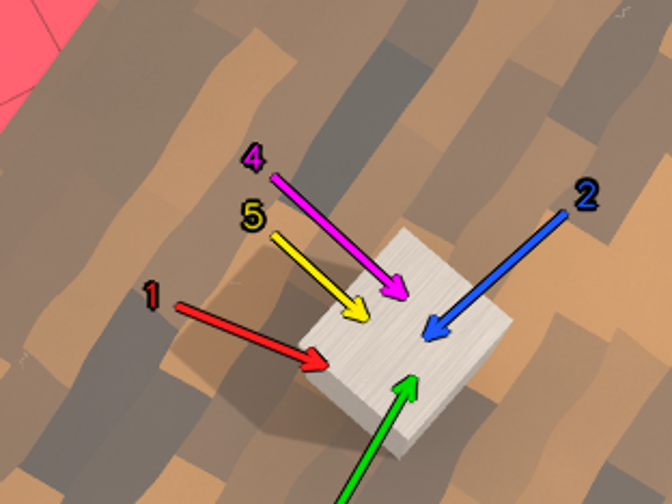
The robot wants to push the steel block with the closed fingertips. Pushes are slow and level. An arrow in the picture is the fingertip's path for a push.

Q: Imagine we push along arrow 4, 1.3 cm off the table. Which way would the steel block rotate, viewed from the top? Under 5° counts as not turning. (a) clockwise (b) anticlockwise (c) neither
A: a
